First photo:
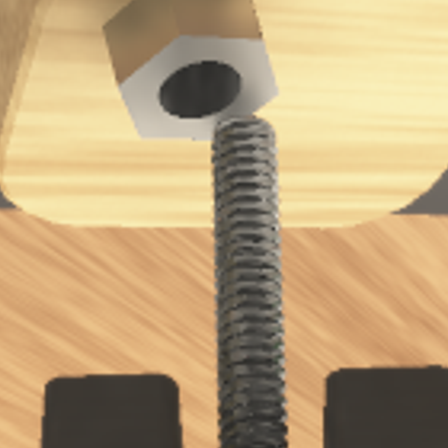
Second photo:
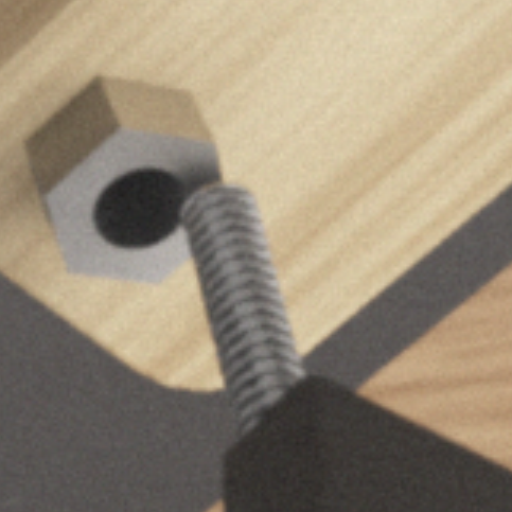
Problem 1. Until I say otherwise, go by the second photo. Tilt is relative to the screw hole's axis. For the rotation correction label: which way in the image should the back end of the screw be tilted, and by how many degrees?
Right, 8°
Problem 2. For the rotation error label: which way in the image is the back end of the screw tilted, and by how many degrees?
Left, 8°
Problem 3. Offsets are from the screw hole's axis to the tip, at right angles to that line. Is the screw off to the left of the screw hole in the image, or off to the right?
It's off to the right.
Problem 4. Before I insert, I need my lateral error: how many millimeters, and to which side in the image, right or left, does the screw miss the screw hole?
5 mm, right
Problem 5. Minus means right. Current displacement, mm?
-5 mm
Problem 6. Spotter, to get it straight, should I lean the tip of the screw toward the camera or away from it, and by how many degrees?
Away from the camera, 8°
